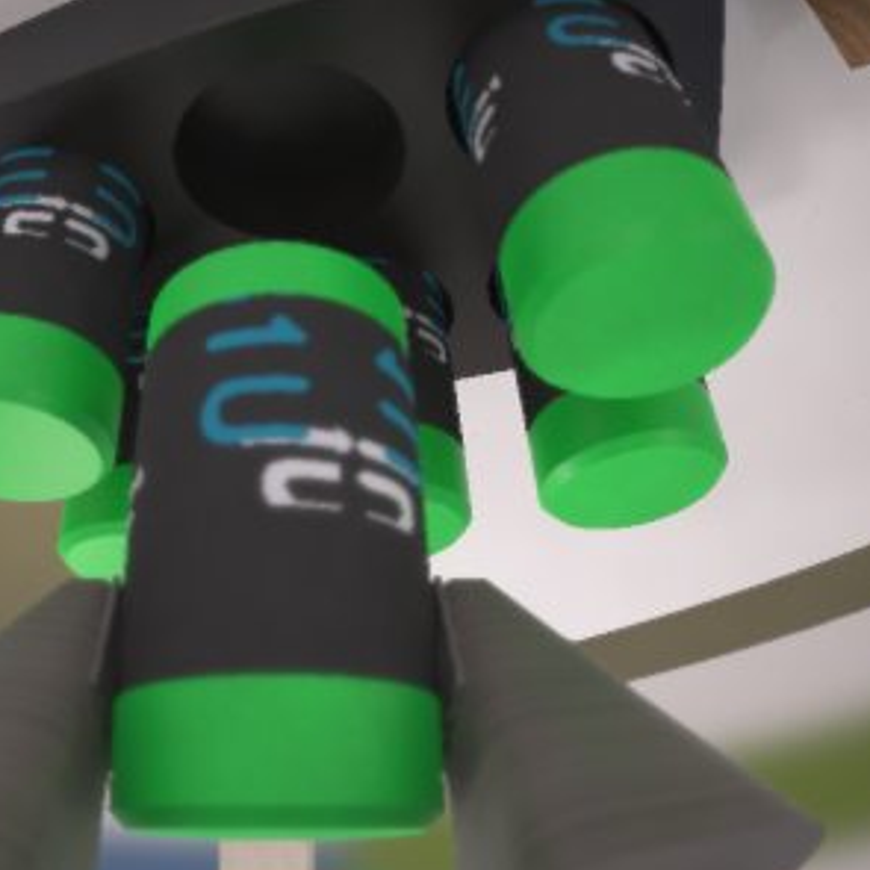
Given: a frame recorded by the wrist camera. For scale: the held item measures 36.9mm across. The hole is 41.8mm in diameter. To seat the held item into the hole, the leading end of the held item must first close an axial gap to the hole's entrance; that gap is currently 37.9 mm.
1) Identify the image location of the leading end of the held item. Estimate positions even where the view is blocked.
(277, 321)
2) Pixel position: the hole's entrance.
(290, 158)
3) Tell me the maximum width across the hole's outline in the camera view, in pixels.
233 px
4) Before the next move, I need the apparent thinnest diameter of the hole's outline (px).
178 px
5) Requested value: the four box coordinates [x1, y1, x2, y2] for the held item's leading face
[166, 242, 388, 384]
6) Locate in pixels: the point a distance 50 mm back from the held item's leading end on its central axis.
(277, 657)
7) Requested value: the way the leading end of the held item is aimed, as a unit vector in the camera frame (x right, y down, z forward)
[0.00, -0.86, 0.52]
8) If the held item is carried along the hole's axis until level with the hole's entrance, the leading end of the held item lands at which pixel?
(277, 159)
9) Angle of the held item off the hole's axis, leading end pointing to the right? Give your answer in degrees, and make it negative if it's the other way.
0
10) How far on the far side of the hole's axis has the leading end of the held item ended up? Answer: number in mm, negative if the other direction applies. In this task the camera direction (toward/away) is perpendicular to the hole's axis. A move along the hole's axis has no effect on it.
+0.3
